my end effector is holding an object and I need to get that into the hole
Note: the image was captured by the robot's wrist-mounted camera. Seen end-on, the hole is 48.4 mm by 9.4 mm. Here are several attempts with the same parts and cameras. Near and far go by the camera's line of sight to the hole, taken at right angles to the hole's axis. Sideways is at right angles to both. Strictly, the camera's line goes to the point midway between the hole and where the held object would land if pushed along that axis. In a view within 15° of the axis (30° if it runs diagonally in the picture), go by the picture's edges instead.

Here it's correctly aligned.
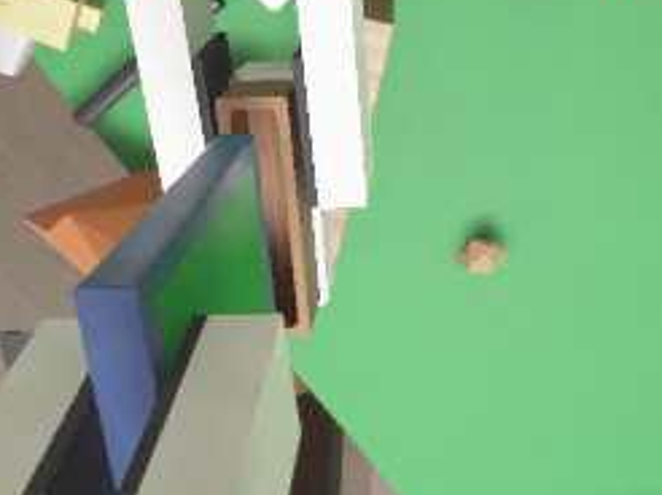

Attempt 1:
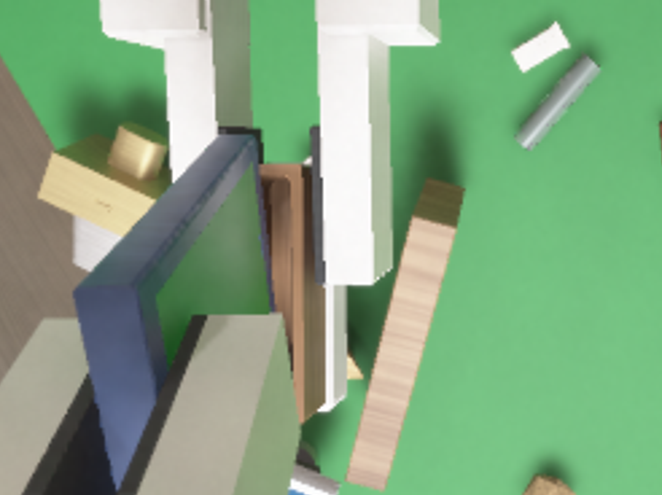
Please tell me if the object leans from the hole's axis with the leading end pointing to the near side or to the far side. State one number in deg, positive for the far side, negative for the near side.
3
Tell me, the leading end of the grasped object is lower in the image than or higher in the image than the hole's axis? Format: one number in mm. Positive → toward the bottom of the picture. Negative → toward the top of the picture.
-8.9
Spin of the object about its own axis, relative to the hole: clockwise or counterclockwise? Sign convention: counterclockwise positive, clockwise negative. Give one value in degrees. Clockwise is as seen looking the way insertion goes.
0
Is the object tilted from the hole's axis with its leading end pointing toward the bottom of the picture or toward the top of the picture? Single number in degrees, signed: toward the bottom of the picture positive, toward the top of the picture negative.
-22
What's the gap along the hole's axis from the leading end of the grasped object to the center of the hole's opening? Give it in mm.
10.1 mm

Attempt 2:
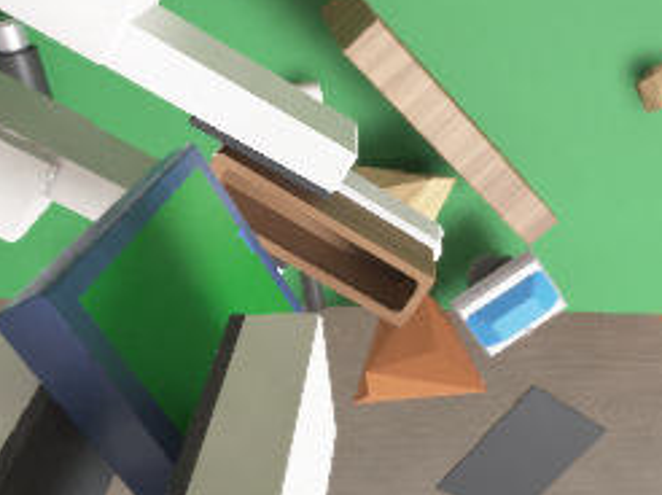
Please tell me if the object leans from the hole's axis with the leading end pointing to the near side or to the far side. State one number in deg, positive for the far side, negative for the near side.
1
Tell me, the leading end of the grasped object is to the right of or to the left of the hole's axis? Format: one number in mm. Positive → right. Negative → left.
-11.4
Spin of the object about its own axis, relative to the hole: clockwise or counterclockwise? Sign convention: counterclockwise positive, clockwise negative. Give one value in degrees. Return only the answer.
-29
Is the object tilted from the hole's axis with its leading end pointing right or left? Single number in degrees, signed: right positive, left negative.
0
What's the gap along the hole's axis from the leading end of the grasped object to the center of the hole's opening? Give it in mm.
18.4 mm

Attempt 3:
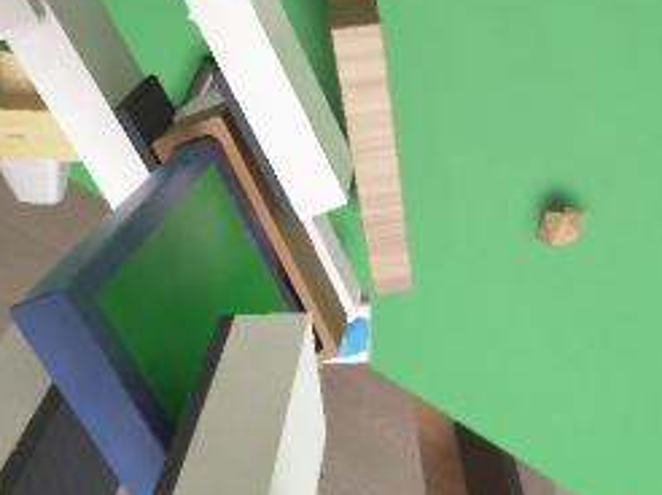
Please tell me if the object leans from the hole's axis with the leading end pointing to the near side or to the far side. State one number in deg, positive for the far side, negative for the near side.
0
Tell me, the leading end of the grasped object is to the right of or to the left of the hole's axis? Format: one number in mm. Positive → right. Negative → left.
-0.5
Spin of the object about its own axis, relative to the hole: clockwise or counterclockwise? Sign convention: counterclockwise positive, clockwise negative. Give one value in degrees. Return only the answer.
0
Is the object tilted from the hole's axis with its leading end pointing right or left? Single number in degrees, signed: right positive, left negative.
0
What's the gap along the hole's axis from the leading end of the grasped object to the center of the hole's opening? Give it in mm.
0.2 mm
